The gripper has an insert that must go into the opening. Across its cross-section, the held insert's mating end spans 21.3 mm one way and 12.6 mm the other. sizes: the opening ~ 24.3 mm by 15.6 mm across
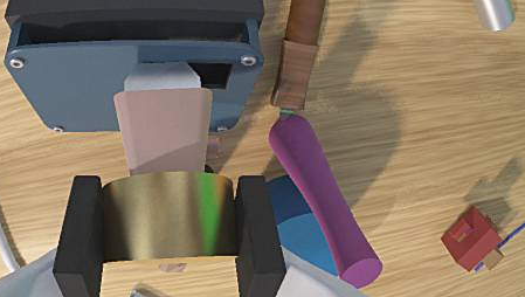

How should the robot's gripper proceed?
Swing the insert's rear end 2.9 degrees left, pivoting on its leading end. Move the insert 9.0 mm right and 4.9 mm away from the camera. Then push it straight in.
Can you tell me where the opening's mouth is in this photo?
(190, 76)
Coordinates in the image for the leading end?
(161, 69)
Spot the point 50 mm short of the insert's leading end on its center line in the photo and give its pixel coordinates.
(170, 235)
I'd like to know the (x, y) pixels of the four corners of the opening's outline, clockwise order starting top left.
(151, 62), (232, 64), (224, 88), (152, 87)
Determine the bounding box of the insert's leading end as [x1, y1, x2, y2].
[137, 61, 185, 77]
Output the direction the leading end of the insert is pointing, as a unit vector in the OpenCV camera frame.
[-0.05, -0.97, 0.24]
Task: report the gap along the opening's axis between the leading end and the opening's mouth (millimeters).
0.6 mm
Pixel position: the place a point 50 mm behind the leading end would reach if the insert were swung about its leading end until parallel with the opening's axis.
(160, 235)
